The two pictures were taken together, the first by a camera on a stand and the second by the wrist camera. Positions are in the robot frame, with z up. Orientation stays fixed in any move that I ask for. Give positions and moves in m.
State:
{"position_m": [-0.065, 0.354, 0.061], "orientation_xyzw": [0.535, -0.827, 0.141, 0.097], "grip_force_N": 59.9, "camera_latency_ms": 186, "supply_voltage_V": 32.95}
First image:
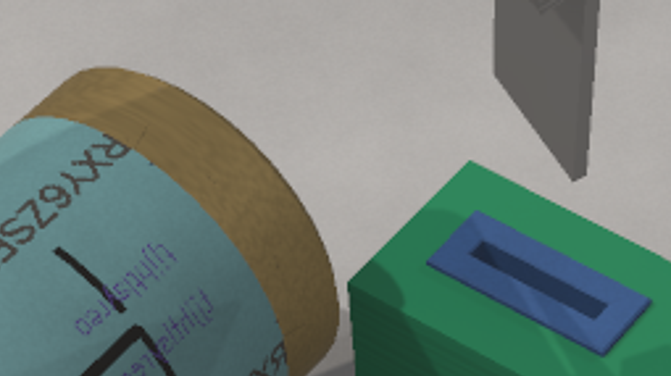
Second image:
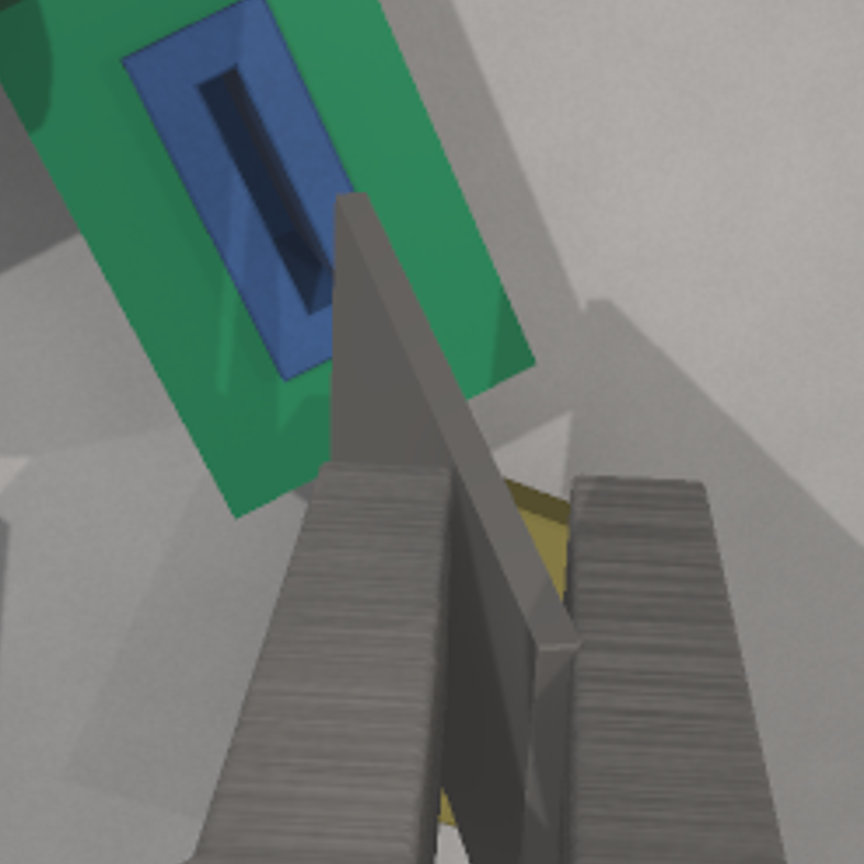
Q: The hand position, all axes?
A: [-0.065, 0.354, 0.061]
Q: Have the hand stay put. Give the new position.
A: [-0.065, 0.354, 0.061]
